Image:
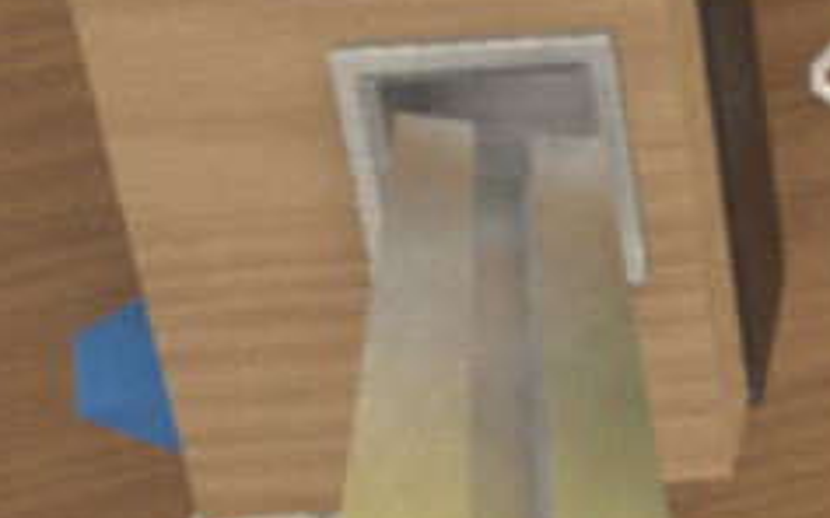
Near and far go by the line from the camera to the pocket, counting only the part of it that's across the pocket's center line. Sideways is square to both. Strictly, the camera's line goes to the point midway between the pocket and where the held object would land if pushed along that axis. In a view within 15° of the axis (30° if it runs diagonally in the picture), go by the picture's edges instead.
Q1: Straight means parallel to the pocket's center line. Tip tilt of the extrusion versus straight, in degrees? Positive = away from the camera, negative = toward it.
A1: +7°
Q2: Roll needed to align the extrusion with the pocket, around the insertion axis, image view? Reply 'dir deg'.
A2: ccw 15
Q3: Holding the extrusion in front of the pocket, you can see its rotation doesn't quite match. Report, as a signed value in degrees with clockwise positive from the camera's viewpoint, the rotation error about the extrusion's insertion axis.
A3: +15 degrees
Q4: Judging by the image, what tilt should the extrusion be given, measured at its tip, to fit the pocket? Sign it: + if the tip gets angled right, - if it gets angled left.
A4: 8°
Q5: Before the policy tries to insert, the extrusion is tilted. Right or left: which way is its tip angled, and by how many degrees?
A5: Left, 8 degrees
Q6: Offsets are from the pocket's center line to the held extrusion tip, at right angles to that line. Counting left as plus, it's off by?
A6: -2.2 mm
